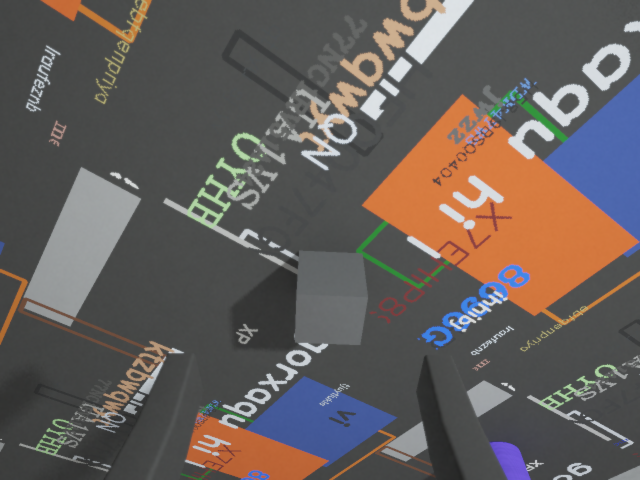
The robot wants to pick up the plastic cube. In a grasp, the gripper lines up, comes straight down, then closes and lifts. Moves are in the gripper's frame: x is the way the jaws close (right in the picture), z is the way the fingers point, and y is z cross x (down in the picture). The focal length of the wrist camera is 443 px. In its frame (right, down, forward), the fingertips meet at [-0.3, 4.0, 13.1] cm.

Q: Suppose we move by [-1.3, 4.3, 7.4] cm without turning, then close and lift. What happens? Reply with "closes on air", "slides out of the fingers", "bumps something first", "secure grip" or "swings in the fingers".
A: bumps something first

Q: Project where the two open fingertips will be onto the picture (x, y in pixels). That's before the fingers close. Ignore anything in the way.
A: [220, 301] and [353, 302]
